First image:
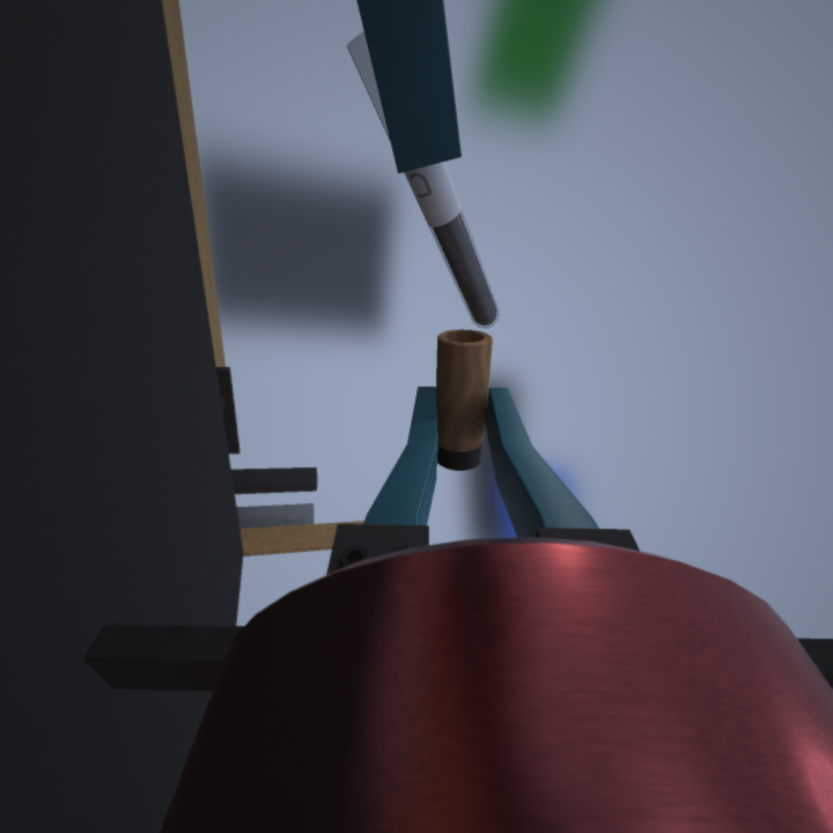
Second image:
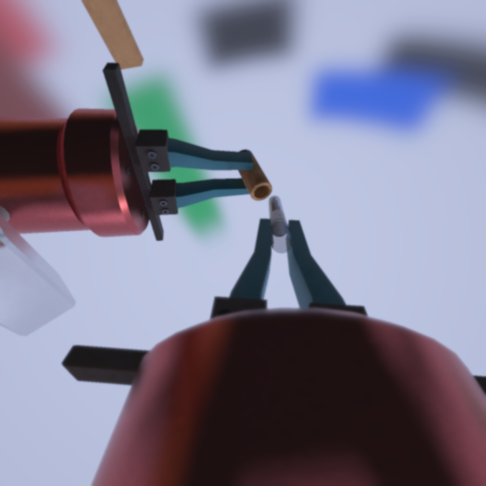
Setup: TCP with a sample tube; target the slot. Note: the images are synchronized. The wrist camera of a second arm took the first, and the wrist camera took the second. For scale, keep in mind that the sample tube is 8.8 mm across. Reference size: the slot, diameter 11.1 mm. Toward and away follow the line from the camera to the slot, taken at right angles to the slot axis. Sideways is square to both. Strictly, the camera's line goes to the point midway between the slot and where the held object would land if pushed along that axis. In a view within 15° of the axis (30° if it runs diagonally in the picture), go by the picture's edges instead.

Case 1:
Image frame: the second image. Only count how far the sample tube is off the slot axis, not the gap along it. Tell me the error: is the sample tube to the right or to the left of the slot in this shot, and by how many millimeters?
To the right, 5 millimeters

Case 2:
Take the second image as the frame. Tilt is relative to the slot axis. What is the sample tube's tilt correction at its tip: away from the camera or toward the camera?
The tip needs 34° toward the camera.

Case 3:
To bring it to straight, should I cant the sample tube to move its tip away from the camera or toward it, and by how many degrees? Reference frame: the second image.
Tip toward the camera, 34°

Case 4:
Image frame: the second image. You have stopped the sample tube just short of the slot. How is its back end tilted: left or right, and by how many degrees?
Left, 6°

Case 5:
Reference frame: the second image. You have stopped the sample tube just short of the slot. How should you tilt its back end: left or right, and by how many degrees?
Right, 6°

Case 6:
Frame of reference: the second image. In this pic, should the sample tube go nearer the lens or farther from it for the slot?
Nearer

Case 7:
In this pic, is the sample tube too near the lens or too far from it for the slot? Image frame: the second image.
Too far
